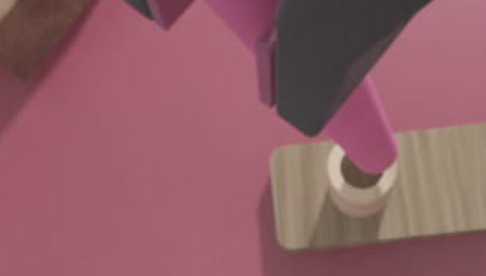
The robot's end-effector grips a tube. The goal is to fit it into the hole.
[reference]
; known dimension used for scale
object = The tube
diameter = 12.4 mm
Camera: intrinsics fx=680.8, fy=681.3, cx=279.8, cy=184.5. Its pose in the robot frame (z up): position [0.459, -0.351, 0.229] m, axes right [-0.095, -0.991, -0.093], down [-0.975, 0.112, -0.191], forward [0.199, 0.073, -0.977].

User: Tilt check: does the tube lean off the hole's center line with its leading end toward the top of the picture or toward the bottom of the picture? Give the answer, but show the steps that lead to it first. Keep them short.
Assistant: Leading end at (374, 151)
50 mm back along its center line: (350, 113)
If it were straight, that would be at (385, 91)
The difference has a component of 19.9 px toward the bottom of the picture
At about 4.79 px/mm, that's 19.9 / 4.79 = 4.2 mm
Its tail end leans asin(4.2 / 50) = 5° that way, so its leading end points toward the top of the picture
Final answer: Up

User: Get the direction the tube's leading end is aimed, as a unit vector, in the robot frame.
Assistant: [0.07, -0.15, -0.99]

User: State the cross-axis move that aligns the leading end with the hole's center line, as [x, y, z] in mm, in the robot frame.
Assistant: [-2.5, 3.5, 0.0]

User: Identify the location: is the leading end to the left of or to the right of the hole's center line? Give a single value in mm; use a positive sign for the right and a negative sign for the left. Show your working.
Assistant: Leading end at (374, 151), hole at (362, 167)
Gap along the axis ≈ 7.3 mm
Pushed straight in, it lands at (373, 157)
Its miss has a component of 11.7 px to the right
Scale that way ≈ 3.57 px/mm
Offset = 11.7 / 3.57 = 3.3 mm
Final answer: 3.3

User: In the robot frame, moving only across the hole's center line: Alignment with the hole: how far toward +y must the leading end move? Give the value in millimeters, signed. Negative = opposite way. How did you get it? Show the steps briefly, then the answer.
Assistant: Move to the right ≈ -3.3 mm, along [-0.10, -1.00, 0.00]
Move toward the bottom of the picture ≈ 2.8 mm, along [-1.00, 0.10, 0.00]
y: -3.3 × -1.0 + 2.8 × 0.1 = 3.6 mm
Final answer: 3.6

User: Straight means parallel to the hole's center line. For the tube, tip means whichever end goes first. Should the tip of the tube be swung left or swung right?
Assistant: It should be swung left.

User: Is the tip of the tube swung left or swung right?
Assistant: It's swung right.

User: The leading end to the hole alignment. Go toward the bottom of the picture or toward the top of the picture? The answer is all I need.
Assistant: Down

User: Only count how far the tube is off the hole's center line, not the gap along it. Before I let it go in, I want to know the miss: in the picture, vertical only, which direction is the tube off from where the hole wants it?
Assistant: Up
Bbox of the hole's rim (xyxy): [339, 145, 384, 189]
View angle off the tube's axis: 10°
